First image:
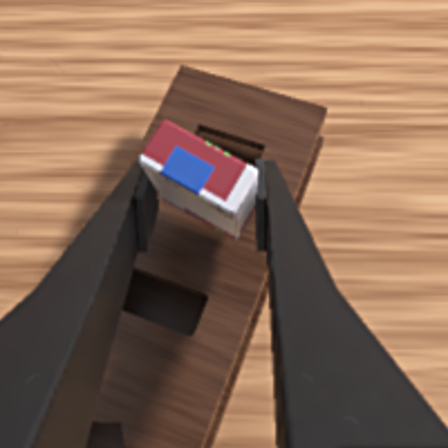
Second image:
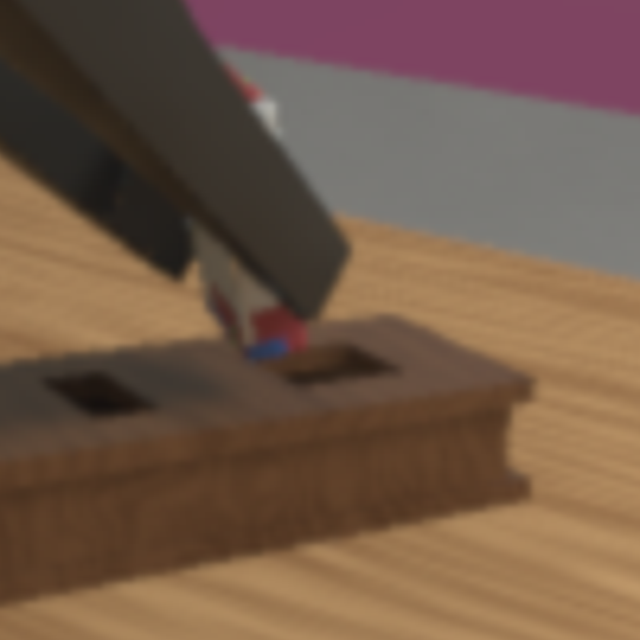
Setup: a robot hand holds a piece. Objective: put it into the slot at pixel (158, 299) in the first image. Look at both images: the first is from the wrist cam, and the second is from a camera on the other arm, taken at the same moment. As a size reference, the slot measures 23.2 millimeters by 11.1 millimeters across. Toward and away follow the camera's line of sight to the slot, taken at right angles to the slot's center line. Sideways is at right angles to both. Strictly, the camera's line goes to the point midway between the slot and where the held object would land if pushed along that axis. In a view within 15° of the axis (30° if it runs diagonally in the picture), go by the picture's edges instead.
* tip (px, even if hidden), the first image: [208, 202]
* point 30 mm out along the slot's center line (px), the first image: [135, 261]
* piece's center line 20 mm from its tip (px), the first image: [203, 185]
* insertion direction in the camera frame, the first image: [0.05, 0.49, 0.87]
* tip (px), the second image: [255, 328]
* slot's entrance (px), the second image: [98, 394]
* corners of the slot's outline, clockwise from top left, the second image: [36, 379], [102, 370], [163, 410], [93, 420]
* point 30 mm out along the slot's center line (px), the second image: [82, 196]
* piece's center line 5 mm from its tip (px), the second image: [251, 299]
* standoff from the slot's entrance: 0.0084 m
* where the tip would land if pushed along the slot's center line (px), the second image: [257, 380]
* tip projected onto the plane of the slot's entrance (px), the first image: [211, 214]
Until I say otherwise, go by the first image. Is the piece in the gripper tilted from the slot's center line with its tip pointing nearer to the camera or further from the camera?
further
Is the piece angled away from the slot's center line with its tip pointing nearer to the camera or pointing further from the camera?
further
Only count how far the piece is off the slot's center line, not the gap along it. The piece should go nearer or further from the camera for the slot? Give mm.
Nearer, 16.1 mm.
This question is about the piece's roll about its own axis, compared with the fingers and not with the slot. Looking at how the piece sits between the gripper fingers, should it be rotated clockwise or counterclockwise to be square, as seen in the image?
Counterclockwise
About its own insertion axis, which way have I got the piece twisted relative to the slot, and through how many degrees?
Clockwise, through 9 degrees.
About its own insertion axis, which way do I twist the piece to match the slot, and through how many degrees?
Counterclockwise, through 9 degrees.
